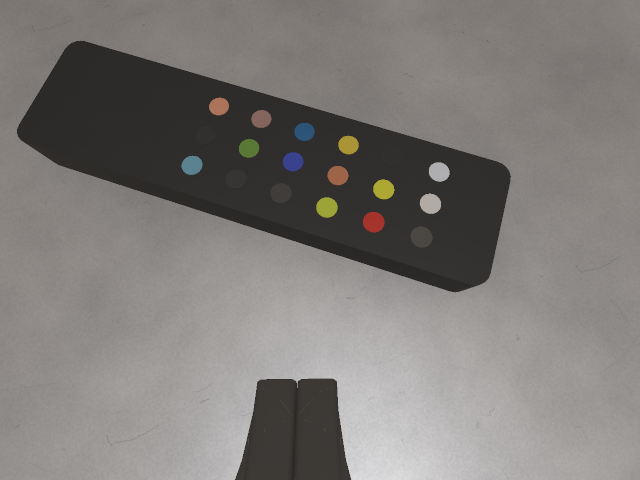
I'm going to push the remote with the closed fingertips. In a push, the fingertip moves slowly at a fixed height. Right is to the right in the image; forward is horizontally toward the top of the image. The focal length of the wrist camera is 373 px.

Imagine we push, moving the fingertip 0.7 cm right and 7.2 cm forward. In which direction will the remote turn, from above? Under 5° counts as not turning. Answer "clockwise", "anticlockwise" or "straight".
anticlockwise

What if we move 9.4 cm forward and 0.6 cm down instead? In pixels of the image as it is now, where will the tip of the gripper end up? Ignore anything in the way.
(302, 125)

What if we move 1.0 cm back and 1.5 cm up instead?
(294, 446)
